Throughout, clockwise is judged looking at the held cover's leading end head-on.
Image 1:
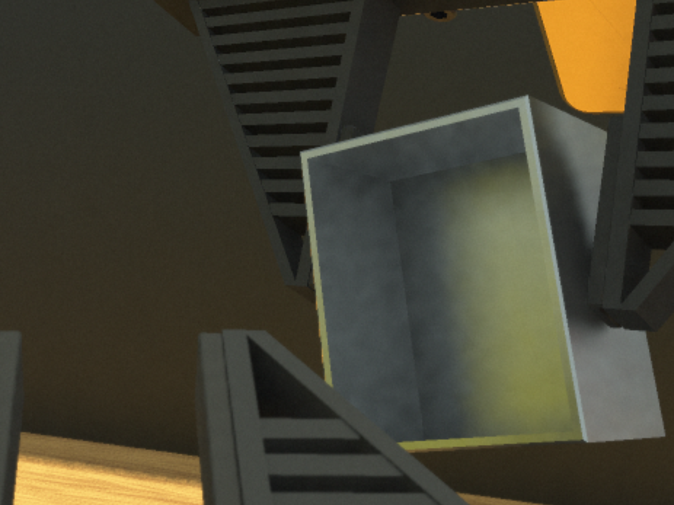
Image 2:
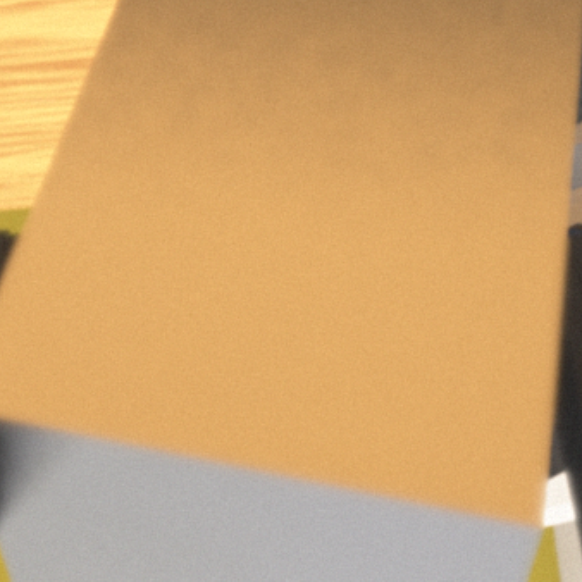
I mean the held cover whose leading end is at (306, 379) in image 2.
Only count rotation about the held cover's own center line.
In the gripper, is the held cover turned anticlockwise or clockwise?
anticlockwise

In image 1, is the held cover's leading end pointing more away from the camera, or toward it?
toward

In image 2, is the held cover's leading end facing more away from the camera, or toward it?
away
